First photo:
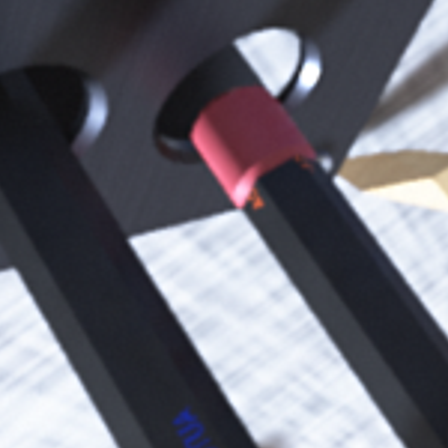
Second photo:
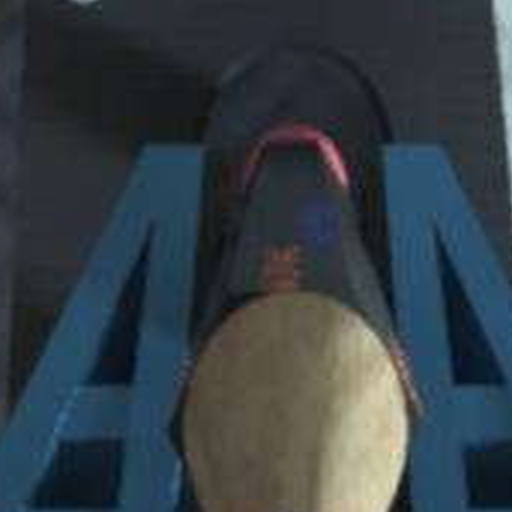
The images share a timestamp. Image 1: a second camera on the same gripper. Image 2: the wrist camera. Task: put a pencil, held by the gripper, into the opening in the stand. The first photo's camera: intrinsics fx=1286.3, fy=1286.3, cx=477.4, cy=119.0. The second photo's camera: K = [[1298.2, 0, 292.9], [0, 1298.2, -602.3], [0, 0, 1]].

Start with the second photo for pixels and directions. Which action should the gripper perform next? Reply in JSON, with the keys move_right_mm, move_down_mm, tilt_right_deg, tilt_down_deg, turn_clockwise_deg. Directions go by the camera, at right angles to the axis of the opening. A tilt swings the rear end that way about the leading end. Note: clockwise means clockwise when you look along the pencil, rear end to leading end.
{"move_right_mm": -0.1, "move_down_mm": -1.9, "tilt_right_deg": 0, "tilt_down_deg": 0, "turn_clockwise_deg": 0}
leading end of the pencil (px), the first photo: [228, 110]
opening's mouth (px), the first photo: [238, 98]
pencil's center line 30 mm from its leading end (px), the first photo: [407, 363]
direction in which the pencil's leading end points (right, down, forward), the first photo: [-0.58, -0.71, 0.40]
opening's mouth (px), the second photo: [292, 153]
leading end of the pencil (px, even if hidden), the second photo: [293, 179]
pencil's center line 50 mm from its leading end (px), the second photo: [294, 280]
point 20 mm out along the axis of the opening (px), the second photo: [293, 175]
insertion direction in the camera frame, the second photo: [0.00, 0.44, 0.90]
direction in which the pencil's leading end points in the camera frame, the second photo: [0.00, 0.44, 0.90]
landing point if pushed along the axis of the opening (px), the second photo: [293, 178]
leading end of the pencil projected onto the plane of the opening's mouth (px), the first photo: [222, 101]
